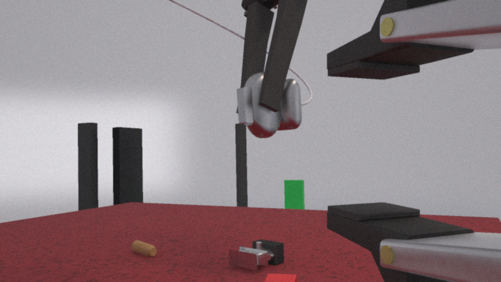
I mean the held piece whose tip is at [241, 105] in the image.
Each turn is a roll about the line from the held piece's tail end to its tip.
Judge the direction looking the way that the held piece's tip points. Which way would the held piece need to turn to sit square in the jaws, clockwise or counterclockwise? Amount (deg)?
clockwise, 8 deg
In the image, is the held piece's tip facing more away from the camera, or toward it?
toward
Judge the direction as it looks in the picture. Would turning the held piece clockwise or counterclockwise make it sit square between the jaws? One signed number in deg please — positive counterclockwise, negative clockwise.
8
